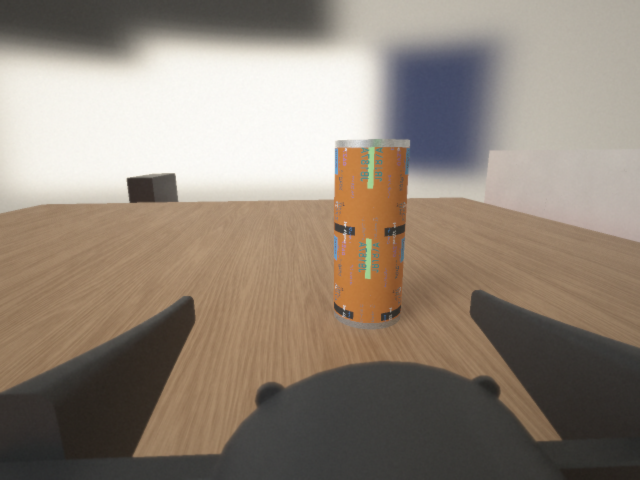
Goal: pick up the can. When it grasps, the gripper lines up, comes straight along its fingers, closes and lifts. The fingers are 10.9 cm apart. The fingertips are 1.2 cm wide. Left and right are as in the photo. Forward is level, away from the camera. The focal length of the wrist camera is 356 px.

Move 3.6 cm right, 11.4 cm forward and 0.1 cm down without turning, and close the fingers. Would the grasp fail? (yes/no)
yes
